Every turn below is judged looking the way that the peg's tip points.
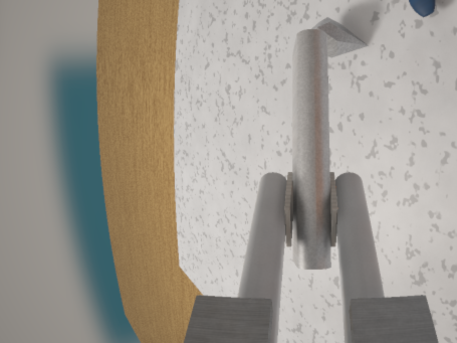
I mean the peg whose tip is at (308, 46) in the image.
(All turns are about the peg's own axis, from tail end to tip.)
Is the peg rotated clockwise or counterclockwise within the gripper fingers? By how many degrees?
Clockwise, 7°
